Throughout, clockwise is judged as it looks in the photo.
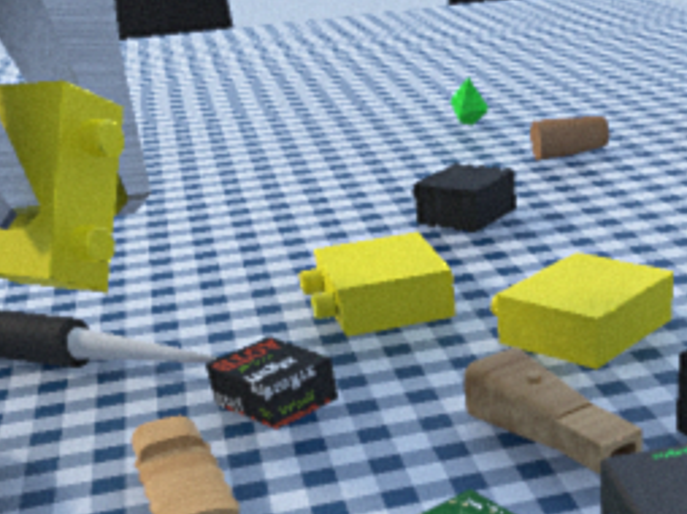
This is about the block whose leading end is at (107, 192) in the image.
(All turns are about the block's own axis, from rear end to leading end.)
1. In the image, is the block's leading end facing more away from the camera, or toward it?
Toward

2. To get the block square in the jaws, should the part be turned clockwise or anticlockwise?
Anticlockwise

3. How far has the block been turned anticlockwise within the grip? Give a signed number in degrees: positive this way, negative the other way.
-21
